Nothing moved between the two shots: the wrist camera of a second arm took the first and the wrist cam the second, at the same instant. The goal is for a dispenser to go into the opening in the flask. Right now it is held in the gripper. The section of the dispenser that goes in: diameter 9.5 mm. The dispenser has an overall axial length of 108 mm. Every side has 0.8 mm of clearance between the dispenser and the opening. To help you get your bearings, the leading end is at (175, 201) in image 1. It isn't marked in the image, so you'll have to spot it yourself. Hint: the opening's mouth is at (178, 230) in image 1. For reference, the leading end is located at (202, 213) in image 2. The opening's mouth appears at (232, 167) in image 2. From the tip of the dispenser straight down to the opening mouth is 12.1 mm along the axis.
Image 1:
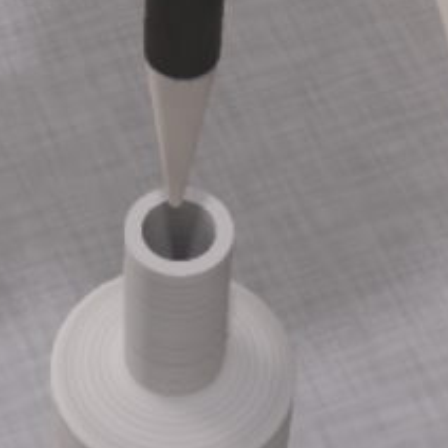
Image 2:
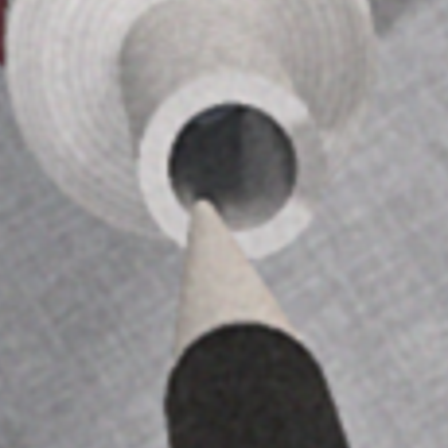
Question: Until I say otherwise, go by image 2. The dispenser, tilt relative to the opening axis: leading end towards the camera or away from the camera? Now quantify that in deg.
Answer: 0 deg
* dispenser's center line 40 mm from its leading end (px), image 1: (183, 16)

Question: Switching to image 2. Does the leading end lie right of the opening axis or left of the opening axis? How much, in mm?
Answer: left, 3.5 mm

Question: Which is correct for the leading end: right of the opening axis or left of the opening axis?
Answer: left
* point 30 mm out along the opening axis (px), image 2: (284, 302)
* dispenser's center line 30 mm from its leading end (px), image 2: (241, 378)
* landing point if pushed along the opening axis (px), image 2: (188, 166)

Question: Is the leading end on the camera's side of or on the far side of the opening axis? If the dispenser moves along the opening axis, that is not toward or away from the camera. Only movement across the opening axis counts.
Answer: camera's side

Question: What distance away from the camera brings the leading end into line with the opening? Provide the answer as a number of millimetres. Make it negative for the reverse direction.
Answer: 1.3
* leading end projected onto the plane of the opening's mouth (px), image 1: (173, 250)
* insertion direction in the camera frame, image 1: [0.01, 0.56, 0.83]
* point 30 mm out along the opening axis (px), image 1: (184, 99)
